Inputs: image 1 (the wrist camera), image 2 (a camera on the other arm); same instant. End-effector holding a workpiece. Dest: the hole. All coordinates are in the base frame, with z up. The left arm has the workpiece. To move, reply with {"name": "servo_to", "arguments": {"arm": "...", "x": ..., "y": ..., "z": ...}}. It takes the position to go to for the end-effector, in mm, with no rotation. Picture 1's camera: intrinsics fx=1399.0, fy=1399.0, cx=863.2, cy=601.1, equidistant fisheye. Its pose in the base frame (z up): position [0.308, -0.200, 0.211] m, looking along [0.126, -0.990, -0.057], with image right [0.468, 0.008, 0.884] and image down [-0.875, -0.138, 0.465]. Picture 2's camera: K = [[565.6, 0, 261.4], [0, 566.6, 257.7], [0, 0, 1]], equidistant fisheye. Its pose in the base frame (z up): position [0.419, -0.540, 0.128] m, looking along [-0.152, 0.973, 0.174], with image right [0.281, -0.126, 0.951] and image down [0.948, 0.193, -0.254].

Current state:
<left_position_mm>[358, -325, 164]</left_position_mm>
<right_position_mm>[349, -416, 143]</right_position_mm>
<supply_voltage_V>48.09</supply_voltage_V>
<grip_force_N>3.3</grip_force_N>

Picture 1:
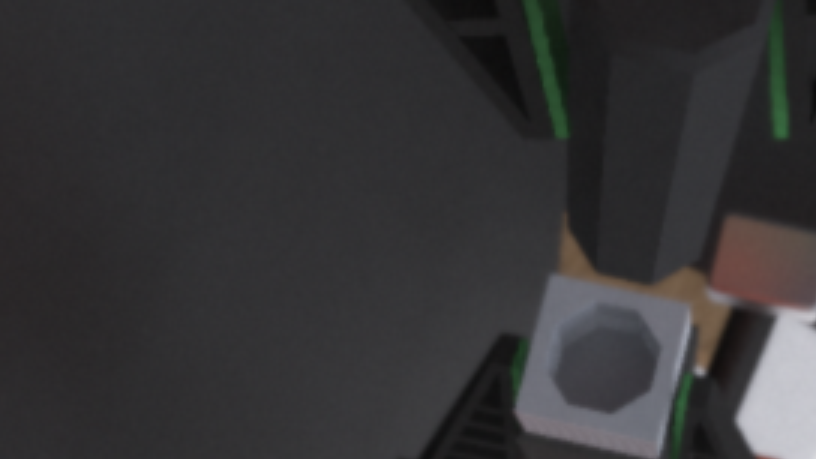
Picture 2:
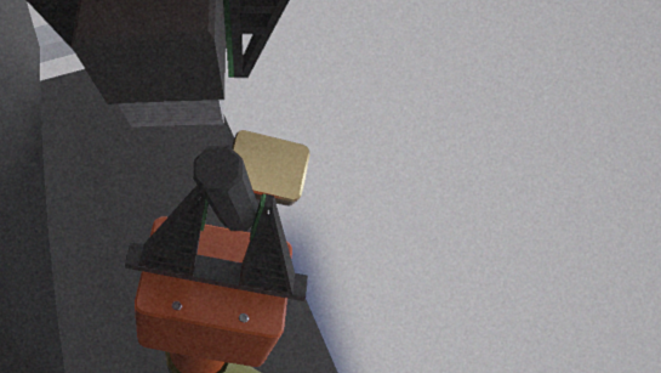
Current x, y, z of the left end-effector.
[358, -325, 164]
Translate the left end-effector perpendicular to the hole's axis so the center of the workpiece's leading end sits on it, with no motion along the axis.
{"name": "servo_to", "arguments": {"arm": "left", "x": 350, "y": -324, "z": 160}}
